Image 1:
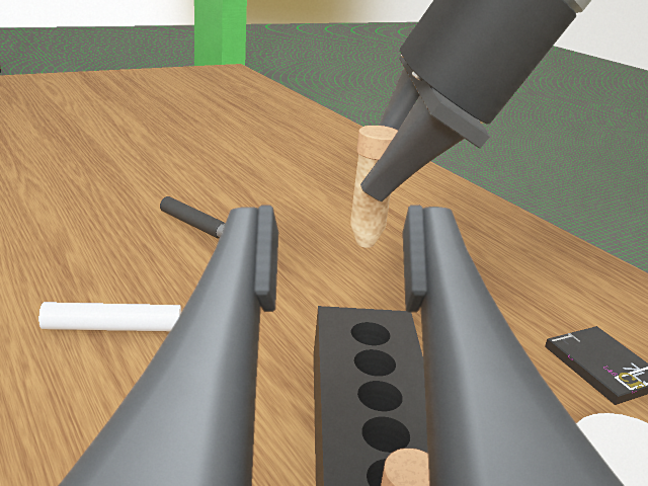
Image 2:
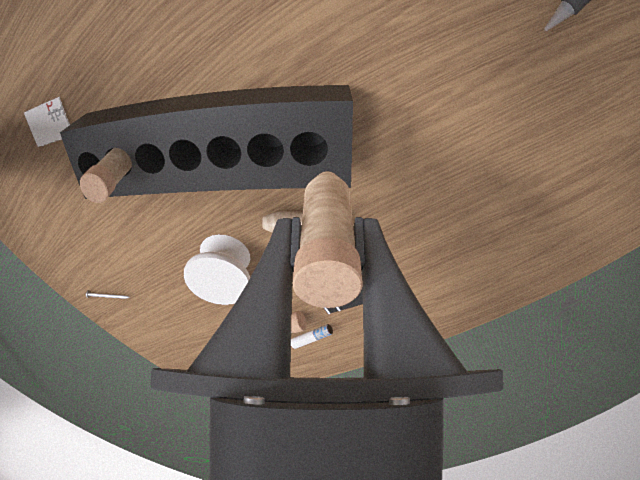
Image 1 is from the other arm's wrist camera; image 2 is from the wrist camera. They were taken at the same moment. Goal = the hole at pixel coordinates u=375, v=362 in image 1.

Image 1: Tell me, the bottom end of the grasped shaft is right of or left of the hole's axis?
left
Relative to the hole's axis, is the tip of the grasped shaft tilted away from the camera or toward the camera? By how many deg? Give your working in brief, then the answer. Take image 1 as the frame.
If it were straight, the grasped shaft would be seen about 63° from end-on
It's seen about 63° from end-on
Its rear end leans 63 - 63 = 0°
Answer: 0°
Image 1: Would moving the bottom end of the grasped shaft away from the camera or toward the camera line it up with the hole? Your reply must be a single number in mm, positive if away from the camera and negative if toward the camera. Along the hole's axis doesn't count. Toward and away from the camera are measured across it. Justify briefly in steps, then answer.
Image 1: tip at (365, 243), hole at (375, 362)
Image 2: tip at (327, 181), hole at (265, 150)
Let g be the gap along the axis, d the offset away from image 1's camera, and s the offset to the right in image 1
s ≈ -12.0 mm
In image 1 it looks 53.1 mm out along the axis: 0.79 g + 0.61 d + 0.02 s = 53.1
In image 2 it looks 26.1 mm across the axis (right is positive): 0.97 d + 0.24 s = 26.1
Solving: g = 44.4 mm, d = 29.9 mm
Answer: -29.9
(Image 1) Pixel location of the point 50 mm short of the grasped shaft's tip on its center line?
(379, 140)
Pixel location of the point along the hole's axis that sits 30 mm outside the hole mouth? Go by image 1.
(383, 307)
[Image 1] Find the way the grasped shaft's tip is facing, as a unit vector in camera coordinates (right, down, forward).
[-0.09, 0.88, 0.46]
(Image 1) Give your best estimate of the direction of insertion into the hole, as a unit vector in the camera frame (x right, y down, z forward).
[-0.09, 0.88, 0.46]
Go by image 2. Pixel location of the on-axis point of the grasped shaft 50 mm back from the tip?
(327, 276)
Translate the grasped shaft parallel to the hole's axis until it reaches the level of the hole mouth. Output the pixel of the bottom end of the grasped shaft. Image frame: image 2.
(327, 136)
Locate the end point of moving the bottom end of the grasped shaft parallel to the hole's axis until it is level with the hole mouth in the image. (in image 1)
(355, 321)
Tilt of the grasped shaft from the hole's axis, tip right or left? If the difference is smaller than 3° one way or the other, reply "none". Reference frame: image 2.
none
